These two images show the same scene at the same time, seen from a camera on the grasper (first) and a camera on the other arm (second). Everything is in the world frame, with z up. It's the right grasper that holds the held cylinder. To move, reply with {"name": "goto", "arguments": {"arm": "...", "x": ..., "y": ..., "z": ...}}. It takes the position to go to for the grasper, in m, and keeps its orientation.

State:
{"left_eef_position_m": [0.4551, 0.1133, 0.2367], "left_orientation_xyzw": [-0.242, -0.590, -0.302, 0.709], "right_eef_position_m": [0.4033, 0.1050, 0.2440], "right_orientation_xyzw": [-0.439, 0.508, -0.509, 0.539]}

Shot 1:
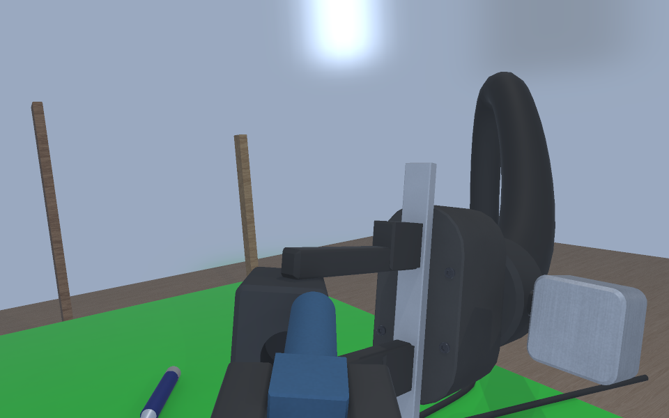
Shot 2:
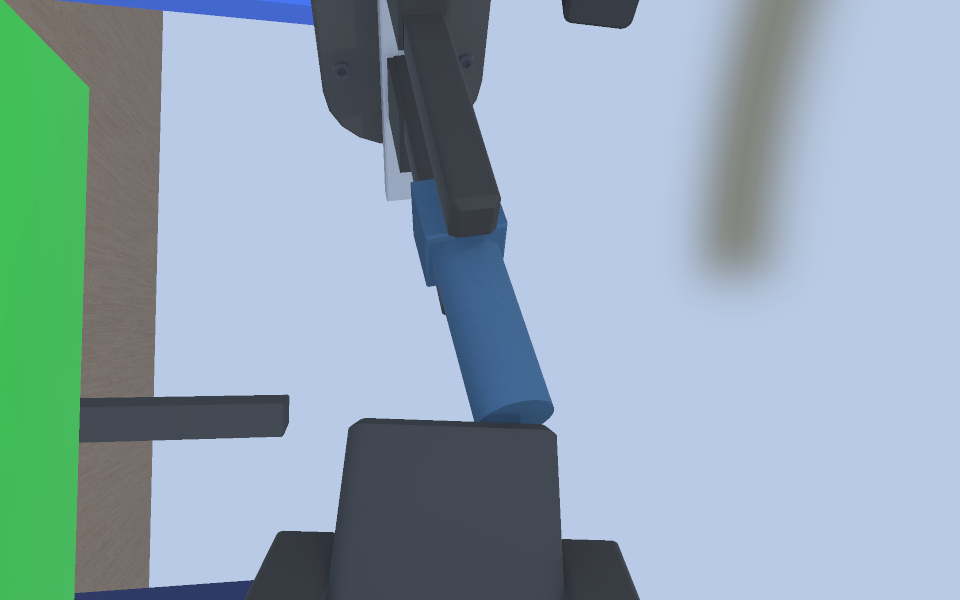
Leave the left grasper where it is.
{"name": "goto", "arguments": {"arm": "left", "x": 0.4551, "y": 0.1133, "z": 0.2367}}
